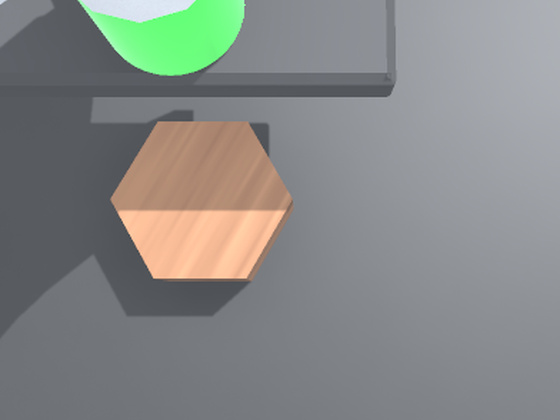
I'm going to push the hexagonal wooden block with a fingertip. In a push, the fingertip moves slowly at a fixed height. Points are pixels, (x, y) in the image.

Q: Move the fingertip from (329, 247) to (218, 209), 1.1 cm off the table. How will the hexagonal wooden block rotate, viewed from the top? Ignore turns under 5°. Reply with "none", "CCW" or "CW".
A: none
